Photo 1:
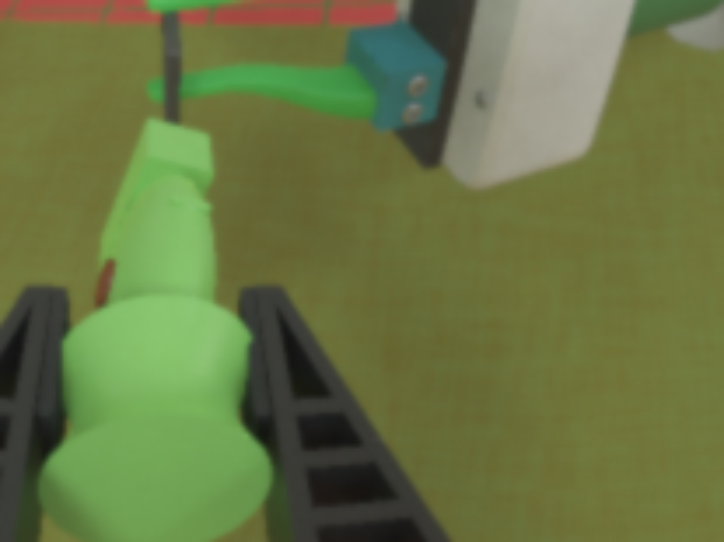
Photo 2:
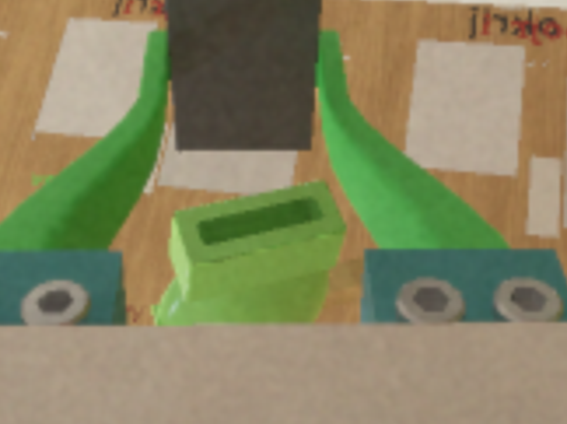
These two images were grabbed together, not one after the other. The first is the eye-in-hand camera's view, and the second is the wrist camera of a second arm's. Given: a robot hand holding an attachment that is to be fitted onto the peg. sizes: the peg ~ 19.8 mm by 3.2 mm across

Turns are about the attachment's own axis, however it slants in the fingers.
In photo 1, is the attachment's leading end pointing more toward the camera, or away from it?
away

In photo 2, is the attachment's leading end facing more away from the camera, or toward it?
toward

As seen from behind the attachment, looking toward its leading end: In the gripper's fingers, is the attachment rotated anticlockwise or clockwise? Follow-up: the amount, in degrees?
clockwise, 18°

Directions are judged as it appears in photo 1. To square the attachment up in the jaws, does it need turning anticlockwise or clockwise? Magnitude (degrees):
anticlockwise, 18°
